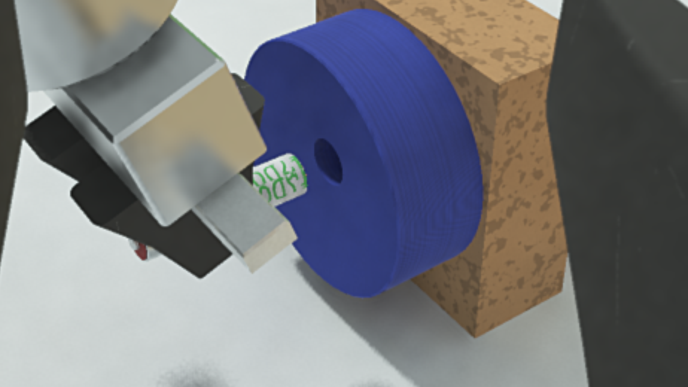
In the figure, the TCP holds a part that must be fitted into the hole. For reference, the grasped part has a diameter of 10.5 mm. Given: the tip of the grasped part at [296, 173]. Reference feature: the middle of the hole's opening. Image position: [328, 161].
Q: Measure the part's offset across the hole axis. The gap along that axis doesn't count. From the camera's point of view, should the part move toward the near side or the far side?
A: Toward the far side.

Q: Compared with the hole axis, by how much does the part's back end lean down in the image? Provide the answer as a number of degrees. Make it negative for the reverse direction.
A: 0

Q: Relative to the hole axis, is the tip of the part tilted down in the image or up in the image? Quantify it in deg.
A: 0°
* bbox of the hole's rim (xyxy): [314, 138, 342, 185]
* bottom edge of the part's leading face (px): [304, 192]
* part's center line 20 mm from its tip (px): [226, 203]
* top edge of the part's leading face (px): [288, 154]
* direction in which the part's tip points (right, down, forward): [0.84, -0.31, 0.45]
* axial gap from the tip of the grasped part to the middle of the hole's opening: 10.2 mm
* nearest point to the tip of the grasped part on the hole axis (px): [294, 176]
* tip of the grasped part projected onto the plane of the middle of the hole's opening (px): [330, 158]
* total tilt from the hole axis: 0°
